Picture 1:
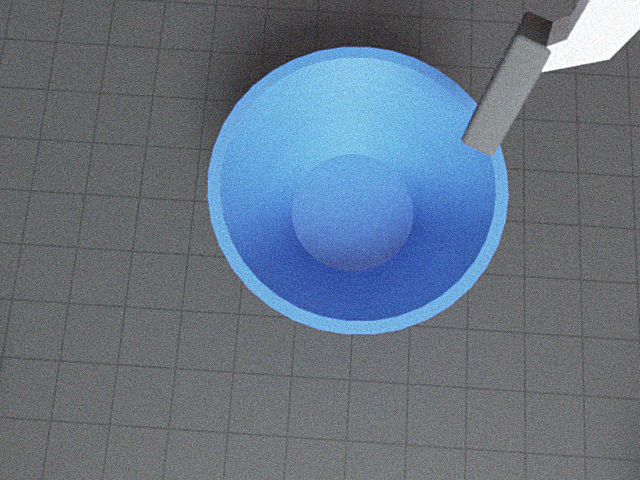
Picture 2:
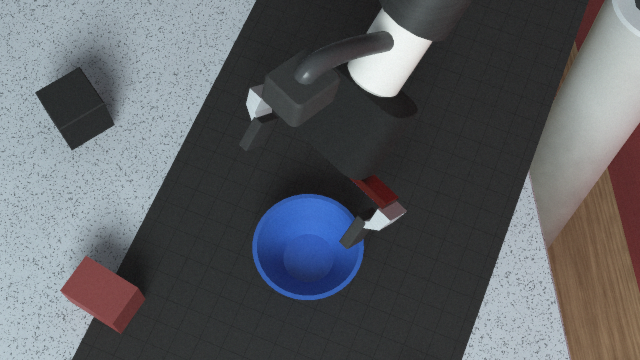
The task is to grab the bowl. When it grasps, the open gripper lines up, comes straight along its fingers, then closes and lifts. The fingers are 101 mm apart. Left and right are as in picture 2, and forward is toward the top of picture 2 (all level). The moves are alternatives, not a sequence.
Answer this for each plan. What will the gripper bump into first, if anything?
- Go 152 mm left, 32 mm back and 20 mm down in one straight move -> Nothing
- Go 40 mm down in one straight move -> The bowl
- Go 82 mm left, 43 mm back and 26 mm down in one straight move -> The bowl
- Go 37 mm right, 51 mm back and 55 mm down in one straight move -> The bowl
